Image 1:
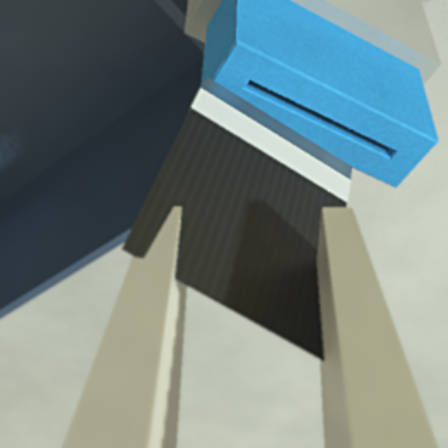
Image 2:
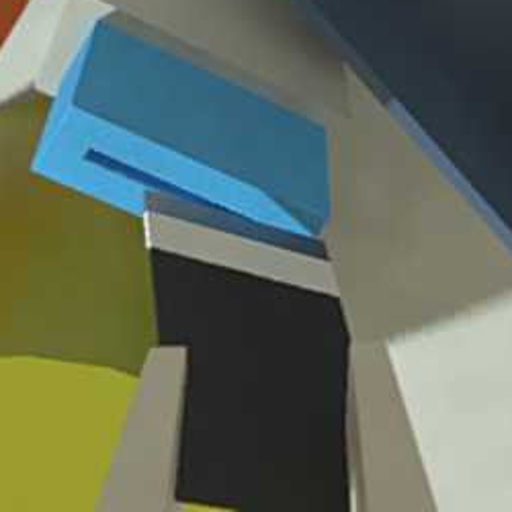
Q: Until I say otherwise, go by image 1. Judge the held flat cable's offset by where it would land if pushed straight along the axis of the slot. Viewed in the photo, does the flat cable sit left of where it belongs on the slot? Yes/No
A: Yes
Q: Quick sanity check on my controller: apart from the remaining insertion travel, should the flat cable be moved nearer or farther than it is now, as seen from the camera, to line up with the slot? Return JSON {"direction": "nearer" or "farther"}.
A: {"direction": "farther"}
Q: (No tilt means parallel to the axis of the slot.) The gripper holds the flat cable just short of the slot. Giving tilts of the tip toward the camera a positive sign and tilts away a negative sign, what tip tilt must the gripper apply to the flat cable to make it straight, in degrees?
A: +7°
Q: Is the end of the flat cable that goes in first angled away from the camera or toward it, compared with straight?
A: away
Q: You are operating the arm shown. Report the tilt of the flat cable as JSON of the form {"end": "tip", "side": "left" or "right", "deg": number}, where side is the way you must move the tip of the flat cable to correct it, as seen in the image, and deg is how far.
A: {"end": "tip", "side": "left", "deg": 9}
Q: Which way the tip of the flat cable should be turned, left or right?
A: It should be turned to the left.
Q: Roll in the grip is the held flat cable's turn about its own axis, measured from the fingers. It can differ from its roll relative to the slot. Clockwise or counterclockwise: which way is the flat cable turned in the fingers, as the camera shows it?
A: clockwise
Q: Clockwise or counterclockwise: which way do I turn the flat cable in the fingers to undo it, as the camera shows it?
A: counterclockwise
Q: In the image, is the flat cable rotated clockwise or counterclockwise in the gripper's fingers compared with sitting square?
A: clockwise
